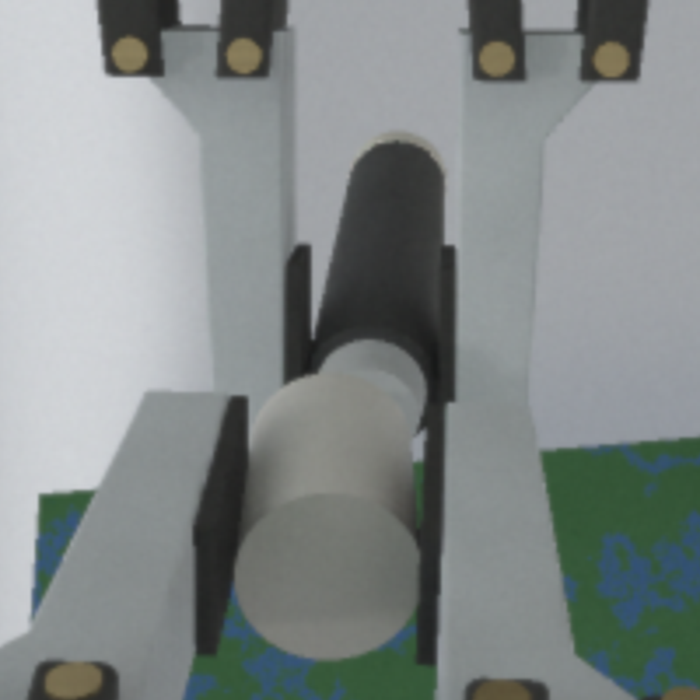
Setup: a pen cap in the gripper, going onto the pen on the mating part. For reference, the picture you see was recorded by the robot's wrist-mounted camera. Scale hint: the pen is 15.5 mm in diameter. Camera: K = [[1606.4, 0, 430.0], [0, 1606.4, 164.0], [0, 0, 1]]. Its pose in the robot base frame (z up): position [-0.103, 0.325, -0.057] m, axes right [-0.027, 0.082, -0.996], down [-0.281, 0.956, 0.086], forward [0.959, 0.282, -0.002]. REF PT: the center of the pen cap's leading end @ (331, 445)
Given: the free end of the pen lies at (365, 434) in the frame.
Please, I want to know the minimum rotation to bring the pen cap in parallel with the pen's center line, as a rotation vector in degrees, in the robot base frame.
[0, 4, 0]

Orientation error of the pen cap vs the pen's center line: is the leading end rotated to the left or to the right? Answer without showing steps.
Left

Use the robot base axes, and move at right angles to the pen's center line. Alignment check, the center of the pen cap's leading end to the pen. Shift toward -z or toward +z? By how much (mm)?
-z, 2.8 mm

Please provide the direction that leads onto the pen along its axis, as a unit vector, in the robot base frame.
[1.00, 0.00, -0.05]

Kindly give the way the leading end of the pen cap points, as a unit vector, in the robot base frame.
[1.00, -0.01, 0.03]

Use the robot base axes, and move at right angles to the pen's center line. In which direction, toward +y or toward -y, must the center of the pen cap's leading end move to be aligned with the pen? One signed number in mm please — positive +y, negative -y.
5.7

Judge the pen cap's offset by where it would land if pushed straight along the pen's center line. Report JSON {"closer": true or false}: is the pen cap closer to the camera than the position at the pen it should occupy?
{"closer": true}

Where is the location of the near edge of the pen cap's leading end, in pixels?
(341, 372)

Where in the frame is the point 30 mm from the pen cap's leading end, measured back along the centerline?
(328, 577)

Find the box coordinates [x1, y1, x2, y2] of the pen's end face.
[347, 418, 382, 450]

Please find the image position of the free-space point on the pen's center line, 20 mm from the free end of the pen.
(355, 509)

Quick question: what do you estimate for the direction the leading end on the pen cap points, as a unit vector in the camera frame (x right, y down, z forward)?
[-0.05, -0.29, 0.96]

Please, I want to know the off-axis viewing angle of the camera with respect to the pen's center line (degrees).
26.3°

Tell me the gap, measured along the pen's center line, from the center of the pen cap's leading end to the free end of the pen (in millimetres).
14.3 mm

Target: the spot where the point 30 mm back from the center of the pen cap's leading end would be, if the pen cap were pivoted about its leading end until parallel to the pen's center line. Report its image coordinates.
(308, 576)

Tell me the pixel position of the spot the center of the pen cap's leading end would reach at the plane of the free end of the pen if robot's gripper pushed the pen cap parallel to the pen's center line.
(339, 395)
